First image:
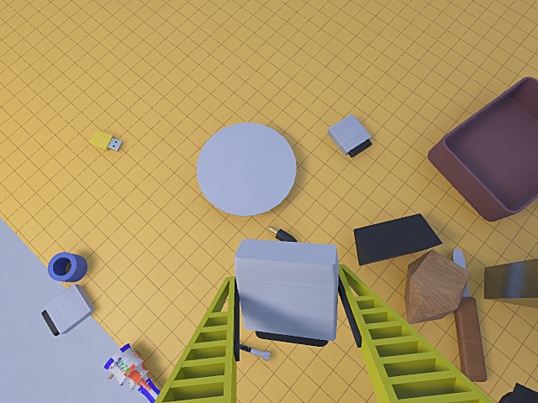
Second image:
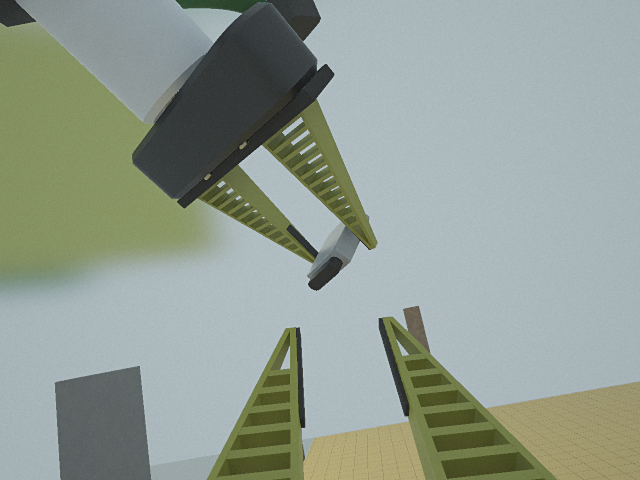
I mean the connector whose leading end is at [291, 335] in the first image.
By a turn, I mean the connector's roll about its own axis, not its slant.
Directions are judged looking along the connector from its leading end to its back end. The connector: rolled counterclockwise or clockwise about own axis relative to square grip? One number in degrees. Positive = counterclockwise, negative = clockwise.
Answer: 17
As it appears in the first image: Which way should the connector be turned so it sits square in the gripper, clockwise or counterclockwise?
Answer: counterclockwise
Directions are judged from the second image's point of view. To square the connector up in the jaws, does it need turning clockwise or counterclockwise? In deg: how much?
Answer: clockwise, 17°
